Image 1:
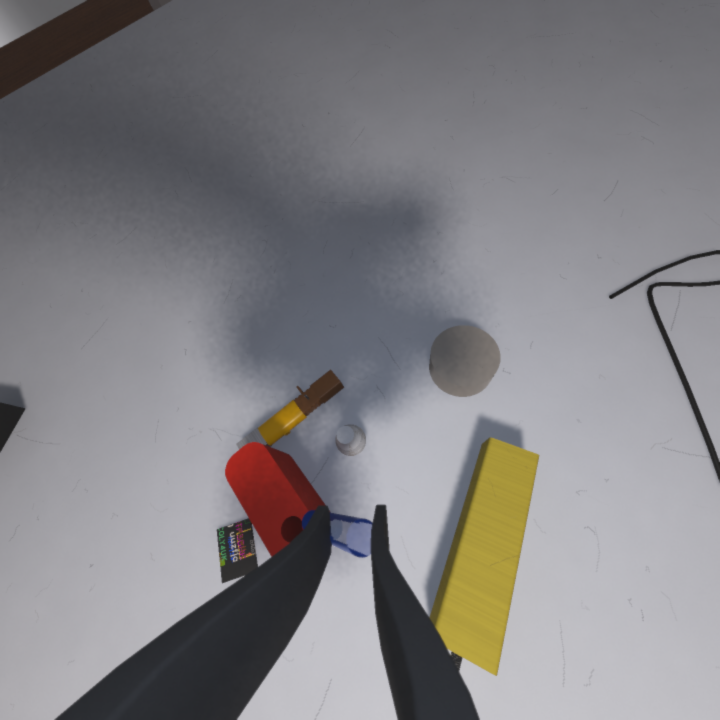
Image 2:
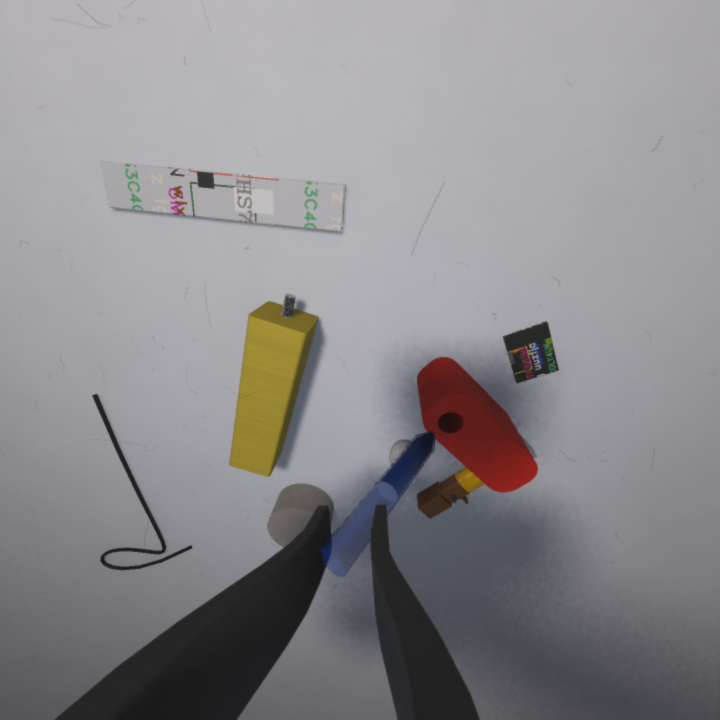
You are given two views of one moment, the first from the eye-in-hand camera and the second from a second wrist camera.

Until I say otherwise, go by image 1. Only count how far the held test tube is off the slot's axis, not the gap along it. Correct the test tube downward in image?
Yes
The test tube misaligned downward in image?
No
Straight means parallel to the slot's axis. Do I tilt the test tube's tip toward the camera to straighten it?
Yes.
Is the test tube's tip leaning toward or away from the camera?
It's leaning away from the camera.
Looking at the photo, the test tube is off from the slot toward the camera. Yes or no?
Yes
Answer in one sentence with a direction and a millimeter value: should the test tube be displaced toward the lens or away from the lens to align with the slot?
It should be displaced 10 mm away from the lens.
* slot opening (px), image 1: (292, 529)
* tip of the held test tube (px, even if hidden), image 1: (308, 520)
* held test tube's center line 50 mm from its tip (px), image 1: (336, 529)
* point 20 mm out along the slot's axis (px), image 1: (277, 532)
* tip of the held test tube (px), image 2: (432, 433)
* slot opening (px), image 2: (450, 423)
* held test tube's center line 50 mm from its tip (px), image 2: (379, 501)
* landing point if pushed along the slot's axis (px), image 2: (431, 430)
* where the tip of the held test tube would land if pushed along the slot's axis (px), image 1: (309, 520)
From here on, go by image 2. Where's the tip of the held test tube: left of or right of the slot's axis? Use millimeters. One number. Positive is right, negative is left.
-10
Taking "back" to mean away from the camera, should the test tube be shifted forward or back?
forward
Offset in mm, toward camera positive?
-3 mm
